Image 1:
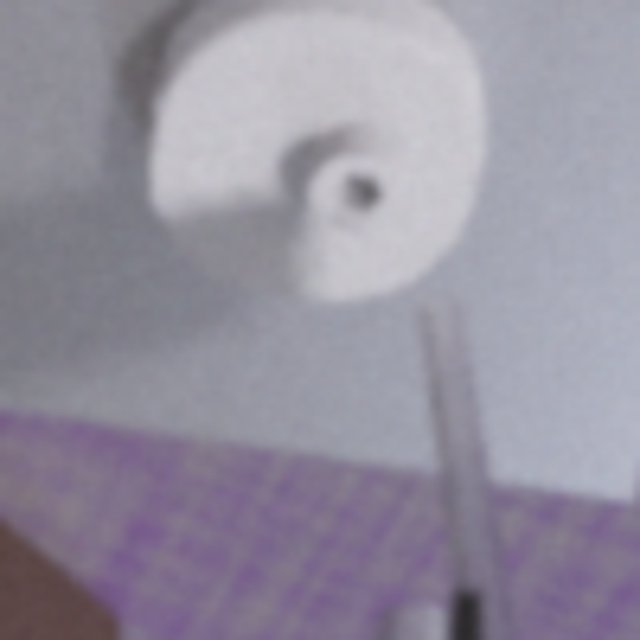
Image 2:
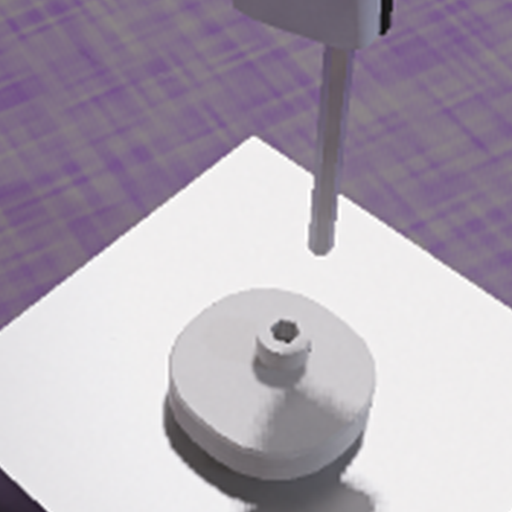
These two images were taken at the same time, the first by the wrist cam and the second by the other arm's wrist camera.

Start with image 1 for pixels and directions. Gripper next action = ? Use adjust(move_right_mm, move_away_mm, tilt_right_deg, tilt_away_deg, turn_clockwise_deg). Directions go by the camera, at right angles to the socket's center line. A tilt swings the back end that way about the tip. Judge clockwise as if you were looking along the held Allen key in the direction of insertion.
adjust(-5.8, -1.0, -4, 3, 11)
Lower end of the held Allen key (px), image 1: (439, 310)
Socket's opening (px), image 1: (358, 194)
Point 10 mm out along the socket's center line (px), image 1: (358, 285)
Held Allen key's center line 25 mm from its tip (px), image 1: (479, 576)
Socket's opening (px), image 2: (284, 331)
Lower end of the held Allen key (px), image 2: (320, 248)
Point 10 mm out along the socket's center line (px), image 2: (289, 284)
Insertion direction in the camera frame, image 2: [0.06, 0.54, 0.84]
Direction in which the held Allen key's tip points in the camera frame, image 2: [0.07, 0.61, 0.79]
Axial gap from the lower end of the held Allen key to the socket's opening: 11.7 mm
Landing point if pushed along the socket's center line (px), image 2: (312, 304)
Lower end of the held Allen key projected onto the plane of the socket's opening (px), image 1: (434, 203)

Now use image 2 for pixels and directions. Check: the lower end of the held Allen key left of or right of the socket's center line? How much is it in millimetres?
Right, 3.3 mm

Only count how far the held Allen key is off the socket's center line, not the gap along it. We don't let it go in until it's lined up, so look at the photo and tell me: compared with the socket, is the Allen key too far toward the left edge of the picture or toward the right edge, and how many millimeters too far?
Toward the right edge, 3.3 mm
